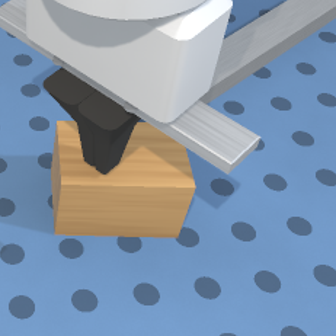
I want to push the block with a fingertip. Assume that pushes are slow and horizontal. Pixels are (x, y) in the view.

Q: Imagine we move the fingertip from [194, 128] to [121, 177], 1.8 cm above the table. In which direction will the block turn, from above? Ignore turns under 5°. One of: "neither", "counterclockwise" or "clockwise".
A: clockwise
